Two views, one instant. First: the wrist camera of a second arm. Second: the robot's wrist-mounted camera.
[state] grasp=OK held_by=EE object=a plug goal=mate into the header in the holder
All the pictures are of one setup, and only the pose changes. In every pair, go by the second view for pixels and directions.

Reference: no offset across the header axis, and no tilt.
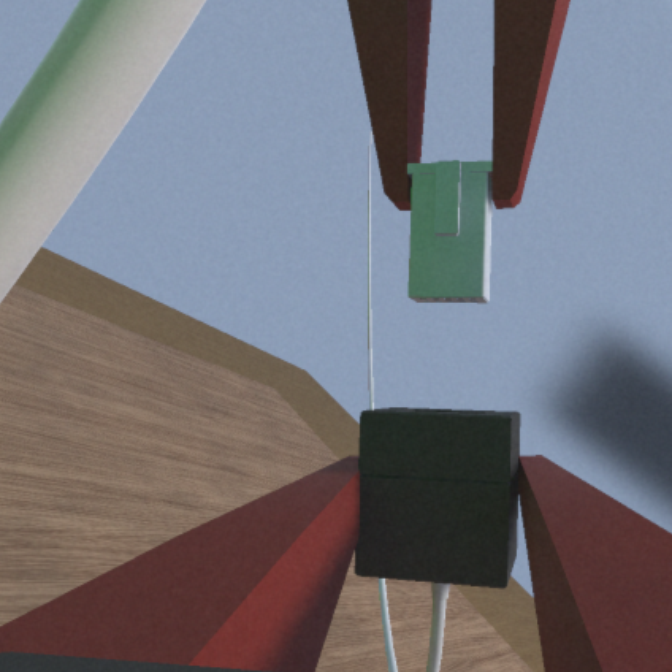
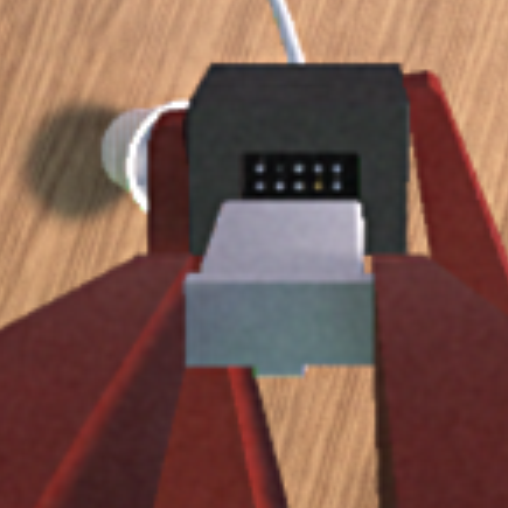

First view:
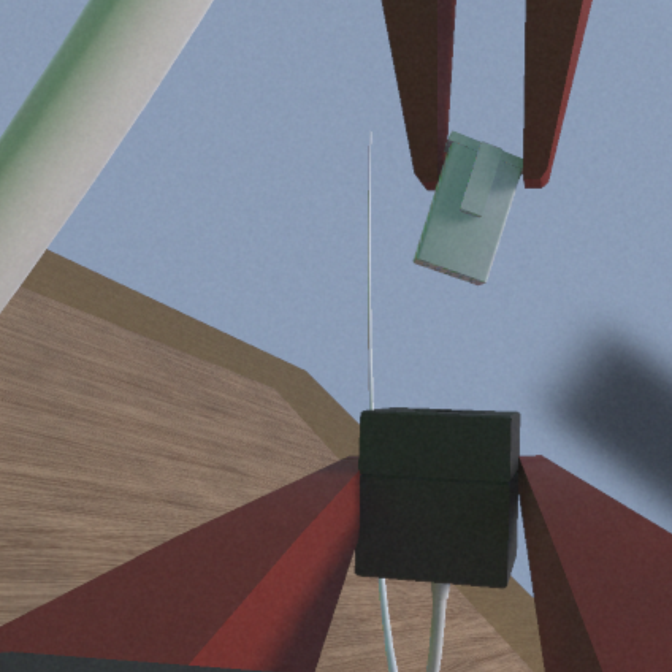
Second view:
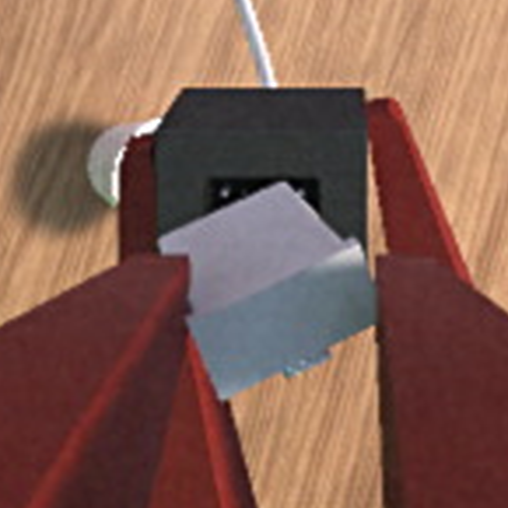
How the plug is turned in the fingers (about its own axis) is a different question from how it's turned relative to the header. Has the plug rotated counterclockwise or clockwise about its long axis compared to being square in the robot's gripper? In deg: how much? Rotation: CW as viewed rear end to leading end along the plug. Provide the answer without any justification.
counterclockwise, 21°
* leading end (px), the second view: x=233, y=238

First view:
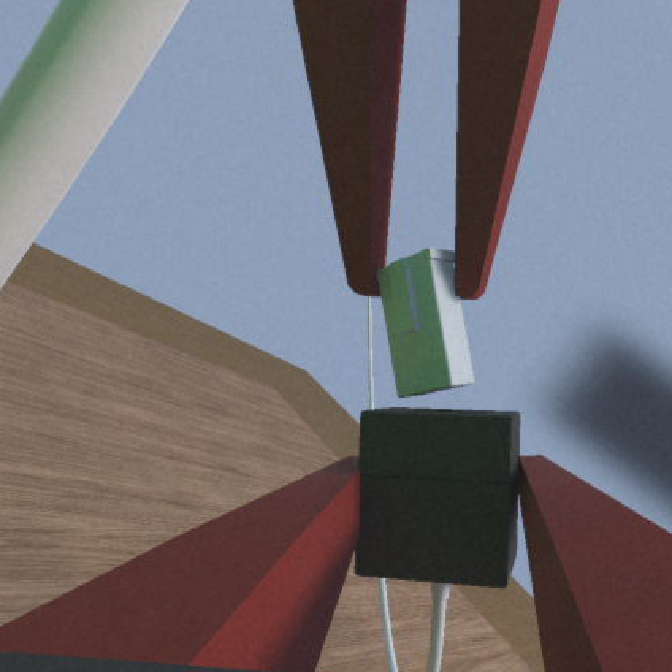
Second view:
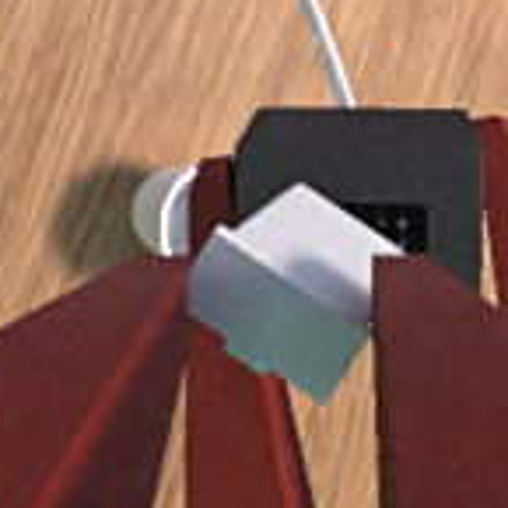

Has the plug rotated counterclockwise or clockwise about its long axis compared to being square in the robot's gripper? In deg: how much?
clockwise, 31°
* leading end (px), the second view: x=338, y=246

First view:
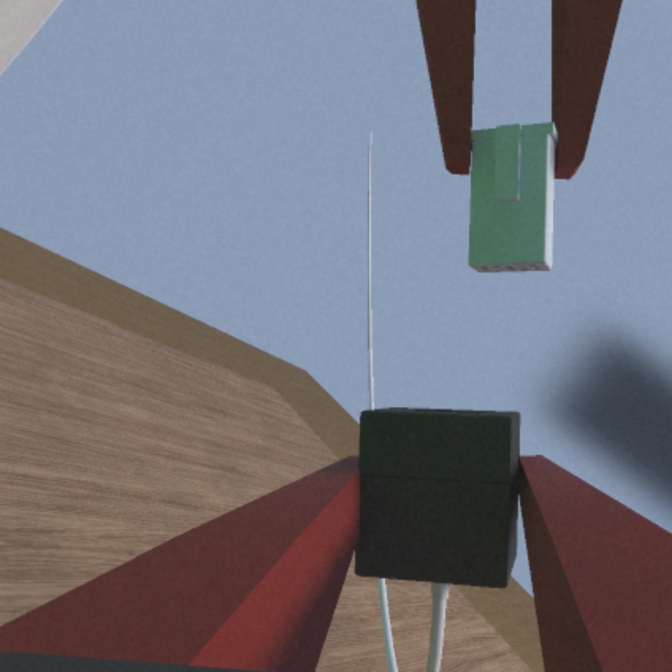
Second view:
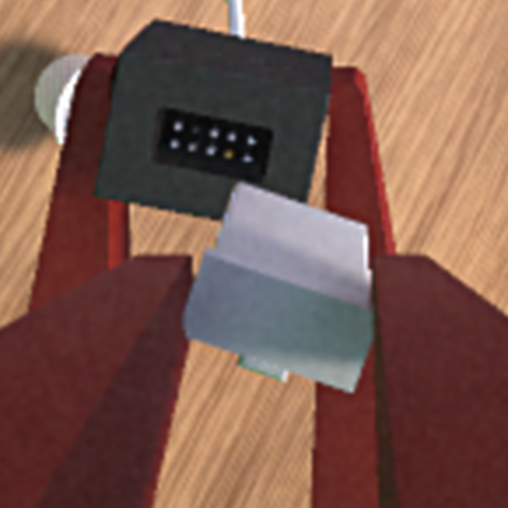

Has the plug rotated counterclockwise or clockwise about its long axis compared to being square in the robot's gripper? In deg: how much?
clockwise, 20°
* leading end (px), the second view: x=291, y=233
